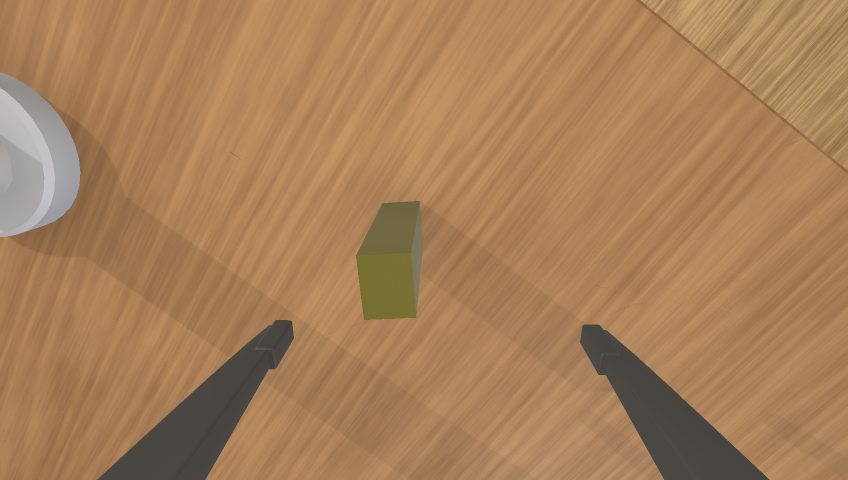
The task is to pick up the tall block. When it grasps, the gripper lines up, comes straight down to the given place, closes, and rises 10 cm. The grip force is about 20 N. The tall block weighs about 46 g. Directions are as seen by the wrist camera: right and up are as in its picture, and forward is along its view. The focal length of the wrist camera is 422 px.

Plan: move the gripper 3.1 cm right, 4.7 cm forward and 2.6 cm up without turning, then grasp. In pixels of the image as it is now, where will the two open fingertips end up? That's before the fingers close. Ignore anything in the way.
(389, 254) and (609, 256)

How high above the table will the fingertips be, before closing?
4.9 cm

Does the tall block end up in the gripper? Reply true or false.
false
